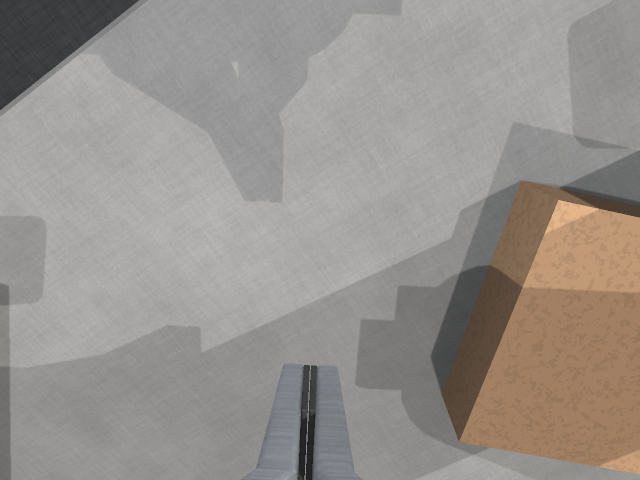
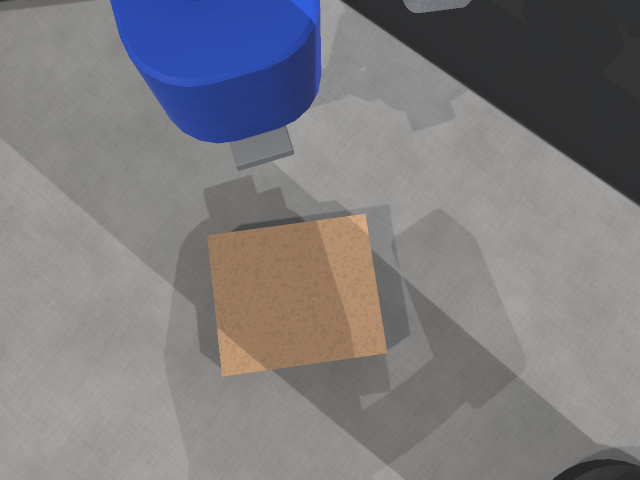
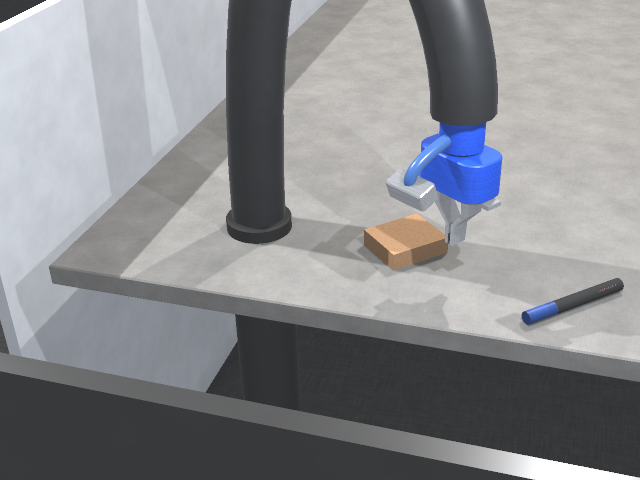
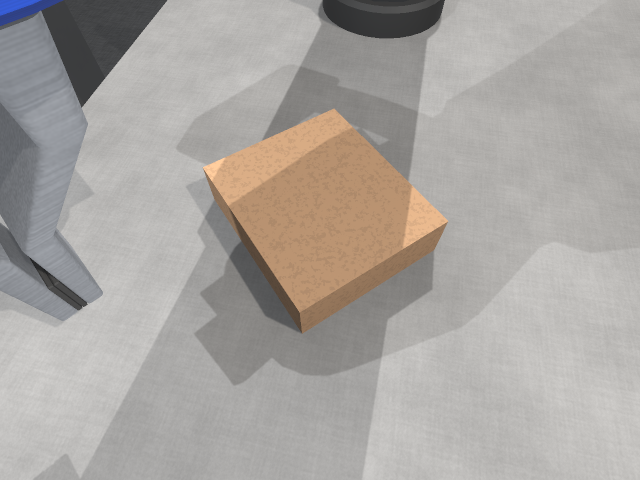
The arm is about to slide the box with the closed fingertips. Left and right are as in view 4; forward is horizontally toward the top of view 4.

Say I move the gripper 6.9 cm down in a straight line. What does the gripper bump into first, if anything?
The table
